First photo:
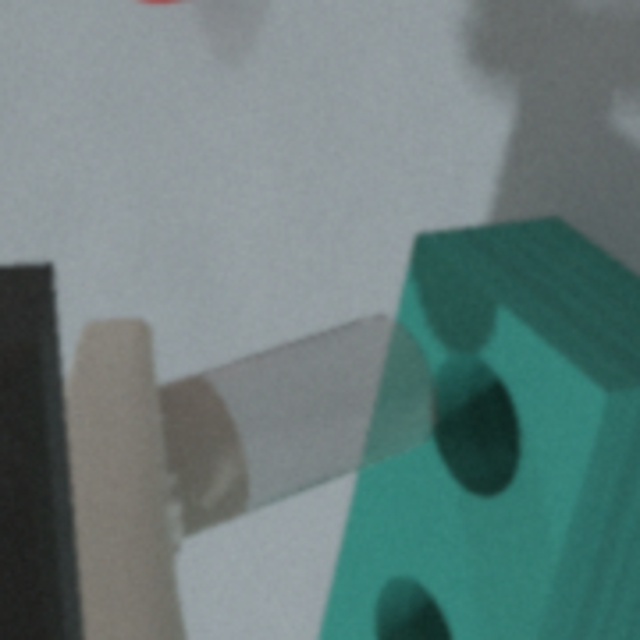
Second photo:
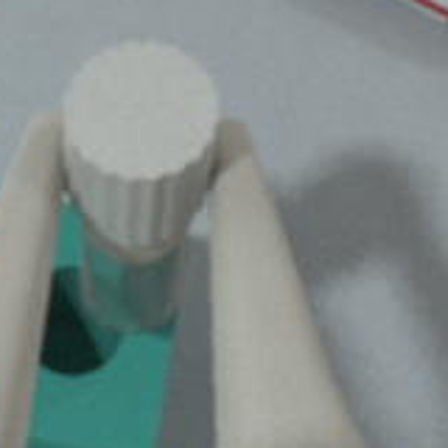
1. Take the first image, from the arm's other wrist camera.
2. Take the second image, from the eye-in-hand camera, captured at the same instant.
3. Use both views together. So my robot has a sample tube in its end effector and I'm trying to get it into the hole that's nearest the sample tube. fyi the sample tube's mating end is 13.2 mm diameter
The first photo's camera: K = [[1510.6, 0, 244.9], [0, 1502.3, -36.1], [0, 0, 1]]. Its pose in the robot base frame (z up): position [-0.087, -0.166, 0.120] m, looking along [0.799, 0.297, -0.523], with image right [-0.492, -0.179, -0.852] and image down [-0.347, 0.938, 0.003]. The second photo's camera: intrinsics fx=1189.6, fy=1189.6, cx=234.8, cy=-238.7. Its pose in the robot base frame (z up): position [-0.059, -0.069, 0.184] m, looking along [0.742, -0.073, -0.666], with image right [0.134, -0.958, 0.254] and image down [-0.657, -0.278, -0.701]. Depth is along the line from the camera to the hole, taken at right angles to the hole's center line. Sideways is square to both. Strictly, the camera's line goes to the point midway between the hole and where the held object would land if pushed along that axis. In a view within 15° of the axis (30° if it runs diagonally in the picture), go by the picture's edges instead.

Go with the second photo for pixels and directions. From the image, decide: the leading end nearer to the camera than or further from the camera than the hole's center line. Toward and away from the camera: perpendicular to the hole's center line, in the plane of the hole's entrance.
further

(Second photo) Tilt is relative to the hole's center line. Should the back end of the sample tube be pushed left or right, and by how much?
Right, 10°

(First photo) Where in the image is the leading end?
[401, 377]

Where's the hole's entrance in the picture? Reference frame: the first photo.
[473, 424]

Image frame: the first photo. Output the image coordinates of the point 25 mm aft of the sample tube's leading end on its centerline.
[176, 459]

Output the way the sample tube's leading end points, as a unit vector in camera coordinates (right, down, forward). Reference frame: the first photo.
[0.86, -0.17, 0.47]

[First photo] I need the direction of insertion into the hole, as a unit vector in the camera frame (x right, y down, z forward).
[0.85, 0.00, 0.52]

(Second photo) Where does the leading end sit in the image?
[131, 285]

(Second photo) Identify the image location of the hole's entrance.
[72, 319]

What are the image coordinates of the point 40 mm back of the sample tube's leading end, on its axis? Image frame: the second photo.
[140, 124]

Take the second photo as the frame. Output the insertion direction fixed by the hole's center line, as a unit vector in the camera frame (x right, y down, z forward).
[-0.25, 0.70, 0.67]

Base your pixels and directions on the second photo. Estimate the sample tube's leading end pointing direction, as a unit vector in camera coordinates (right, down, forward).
[-0.08, 0.73, 0.68]

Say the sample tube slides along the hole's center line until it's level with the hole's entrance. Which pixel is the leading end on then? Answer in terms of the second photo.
[118, 312]

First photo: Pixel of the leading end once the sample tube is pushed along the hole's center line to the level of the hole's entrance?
[472, 364]

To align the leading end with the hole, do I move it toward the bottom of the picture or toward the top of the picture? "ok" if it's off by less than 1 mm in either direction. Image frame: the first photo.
down

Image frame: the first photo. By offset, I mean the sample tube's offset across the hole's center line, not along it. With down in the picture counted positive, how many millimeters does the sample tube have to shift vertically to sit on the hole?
5.8 mm
